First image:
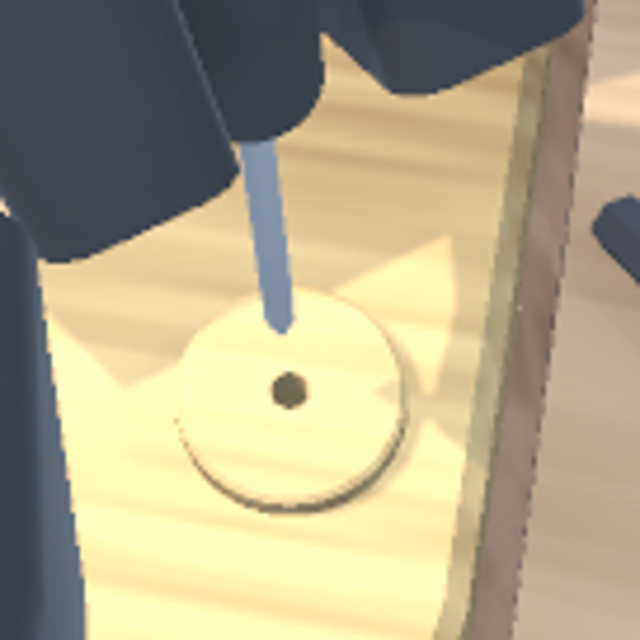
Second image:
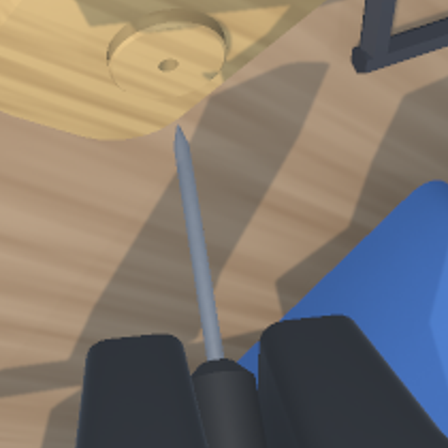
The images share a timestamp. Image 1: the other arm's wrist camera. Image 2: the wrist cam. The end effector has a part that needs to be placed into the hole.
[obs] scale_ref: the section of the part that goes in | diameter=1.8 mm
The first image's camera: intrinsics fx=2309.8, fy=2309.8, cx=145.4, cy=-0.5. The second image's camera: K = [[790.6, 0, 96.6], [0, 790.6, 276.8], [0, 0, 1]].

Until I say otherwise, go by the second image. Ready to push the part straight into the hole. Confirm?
Yes. It's lined up and straight, so guide it straight in.

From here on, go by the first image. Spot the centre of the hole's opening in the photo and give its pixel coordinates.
(289, 390)

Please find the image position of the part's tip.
(282, 334)

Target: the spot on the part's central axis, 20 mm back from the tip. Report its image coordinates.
(262, 184)

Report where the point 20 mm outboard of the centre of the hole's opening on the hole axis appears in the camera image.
(272, 256)

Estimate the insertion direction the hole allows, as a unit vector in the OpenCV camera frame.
[0.10, 0.52, 0.85]

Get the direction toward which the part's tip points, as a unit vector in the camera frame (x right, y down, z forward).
[0.10, 0.52, 0.85]

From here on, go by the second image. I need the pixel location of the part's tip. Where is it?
(177, 125)

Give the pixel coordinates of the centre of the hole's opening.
(168, 65)

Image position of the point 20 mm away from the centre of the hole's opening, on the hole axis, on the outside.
(191, 207)

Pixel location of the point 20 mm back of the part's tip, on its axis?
(202, 278)

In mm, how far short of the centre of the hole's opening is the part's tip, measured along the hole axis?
9 mm

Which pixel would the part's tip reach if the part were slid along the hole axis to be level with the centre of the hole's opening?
(168, 65)

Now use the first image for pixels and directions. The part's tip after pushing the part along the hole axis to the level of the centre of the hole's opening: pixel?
(289, 390)
